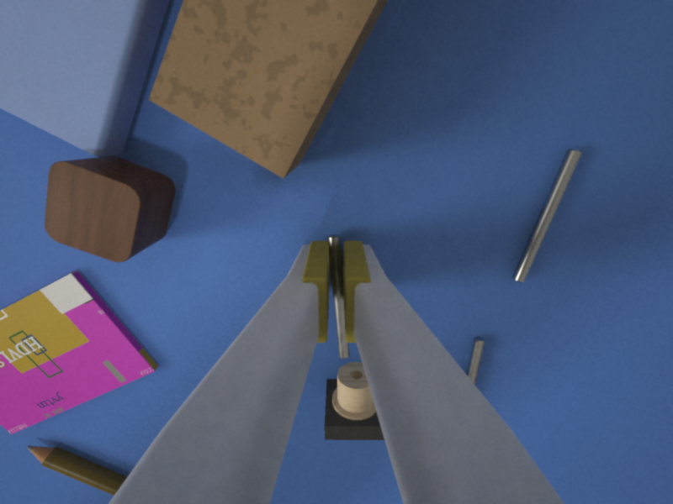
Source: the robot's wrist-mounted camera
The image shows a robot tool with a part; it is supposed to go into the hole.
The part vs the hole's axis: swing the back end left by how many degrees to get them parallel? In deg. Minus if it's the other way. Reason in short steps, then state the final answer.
Leading end at (344, 356)
30 mm back along its center line: (337, 281)
If it were straight, that would be at (345, 285)
The difference has a component of 7.9 px left
At about 2.85 px/mm, that's 7.9 / 2.85 = 2.8 mm
Its back end leans asin(2.8 / 30) = 5° that way, so its leading end points right
Answer: -5
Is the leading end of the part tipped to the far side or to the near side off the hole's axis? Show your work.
Leading end at (344, 356)
30 mm back along its center line: (337, 281)
If it were straight, that would be at (345, 285)
The difference has a component of 4.3 px to the far side
At about 1.26 px/mm, that's 4.3 / 1.26 = 3.4 mm
Its back end leans asin(3.4 / 30) = 7° that way, so its leading end points to the near side
Answer: Near side
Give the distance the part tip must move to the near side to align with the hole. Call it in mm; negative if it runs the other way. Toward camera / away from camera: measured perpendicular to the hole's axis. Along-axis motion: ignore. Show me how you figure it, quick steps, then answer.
Leading end at (344, 356), hole at (356, 374)
Gap along the axis ≈ 6.6 mm
Pushed straight in, it lands at (344, 370)
Its miss has a component of 3.9 px to the far side
Scale that way ≈ 1.84 px/mm
Offset = 3.9 / 1.84 = 2.1 mm
Answer: 2.1
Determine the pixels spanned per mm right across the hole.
2.7
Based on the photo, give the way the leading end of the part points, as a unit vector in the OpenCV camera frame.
[0.09, 0.97, 0.24]
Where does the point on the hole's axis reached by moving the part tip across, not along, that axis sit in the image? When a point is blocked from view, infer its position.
(356, 360)
